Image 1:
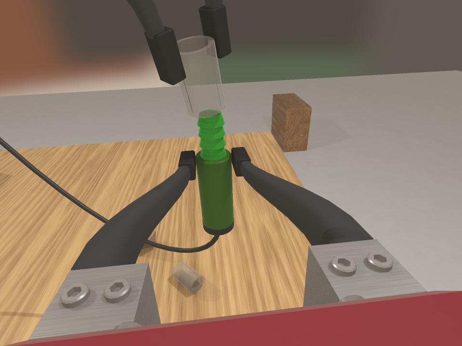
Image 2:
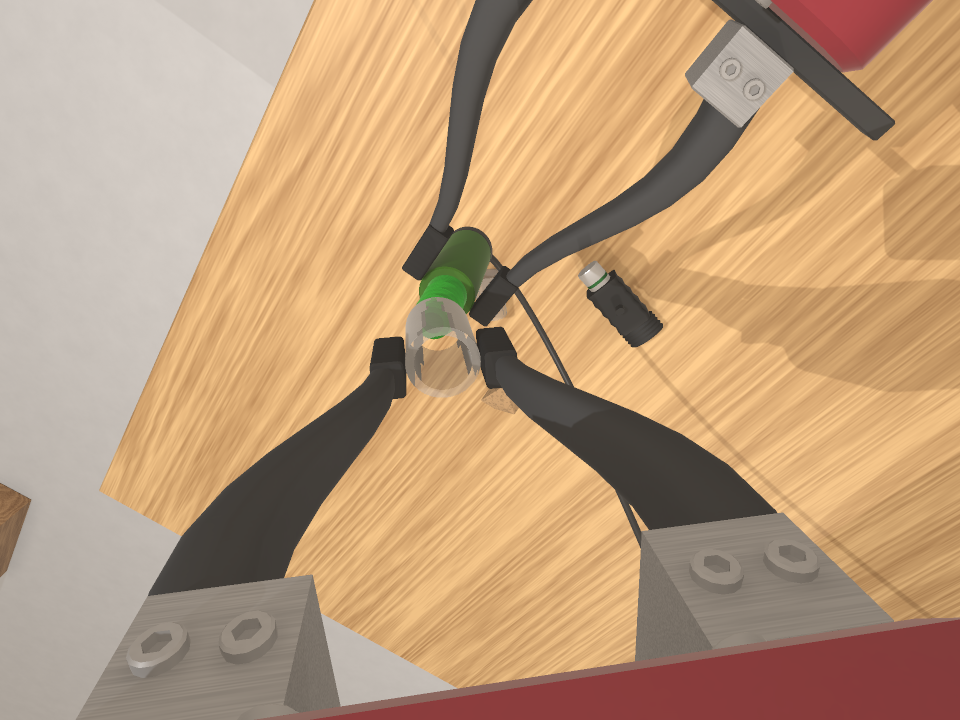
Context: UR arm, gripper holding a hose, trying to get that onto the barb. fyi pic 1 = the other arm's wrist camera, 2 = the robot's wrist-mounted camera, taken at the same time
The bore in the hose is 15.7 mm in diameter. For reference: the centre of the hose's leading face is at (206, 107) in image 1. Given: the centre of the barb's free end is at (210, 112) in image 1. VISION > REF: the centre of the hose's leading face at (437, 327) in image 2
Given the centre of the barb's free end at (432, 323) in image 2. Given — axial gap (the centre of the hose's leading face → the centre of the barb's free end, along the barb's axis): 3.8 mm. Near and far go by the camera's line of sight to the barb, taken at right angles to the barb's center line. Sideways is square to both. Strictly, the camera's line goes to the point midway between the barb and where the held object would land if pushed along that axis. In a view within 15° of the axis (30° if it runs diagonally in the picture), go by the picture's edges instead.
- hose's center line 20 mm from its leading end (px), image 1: (197, 70)
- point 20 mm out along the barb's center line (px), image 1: (207, 74)
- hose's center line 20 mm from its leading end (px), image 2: (440, 348)
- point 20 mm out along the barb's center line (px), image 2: (418, 350)
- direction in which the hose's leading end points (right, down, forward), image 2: [-0.12, -0.35, 0.93]
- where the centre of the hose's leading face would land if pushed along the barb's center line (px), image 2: (439, 322)
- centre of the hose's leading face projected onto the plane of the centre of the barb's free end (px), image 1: (206, 114)
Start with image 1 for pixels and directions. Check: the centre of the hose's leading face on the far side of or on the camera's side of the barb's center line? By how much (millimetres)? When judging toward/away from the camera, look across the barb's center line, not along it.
1.6 mm to the camera's side
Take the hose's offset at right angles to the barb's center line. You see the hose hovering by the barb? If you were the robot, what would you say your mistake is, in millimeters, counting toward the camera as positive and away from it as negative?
+1.6 mm
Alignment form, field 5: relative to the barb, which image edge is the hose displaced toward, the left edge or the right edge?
Left edge
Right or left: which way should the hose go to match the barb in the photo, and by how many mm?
Right, 1.9 mm
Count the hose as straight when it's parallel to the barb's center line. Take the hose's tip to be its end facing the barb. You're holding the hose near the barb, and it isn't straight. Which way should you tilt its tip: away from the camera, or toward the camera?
toward
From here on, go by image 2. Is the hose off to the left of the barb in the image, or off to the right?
It's off to the right.
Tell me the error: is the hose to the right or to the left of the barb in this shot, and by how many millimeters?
To the right, 2.2 millimeters
